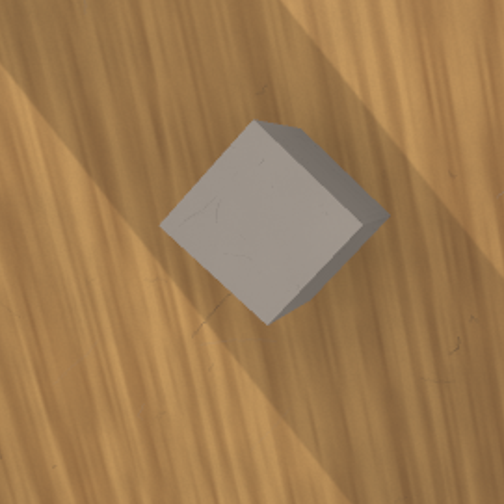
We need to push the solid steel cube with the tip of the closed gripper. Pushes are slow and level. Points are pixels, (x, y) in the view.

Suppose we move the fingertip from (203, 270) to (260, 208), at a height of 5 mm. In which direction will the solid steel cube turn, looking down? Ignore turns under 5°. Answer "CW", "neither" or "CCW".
CW
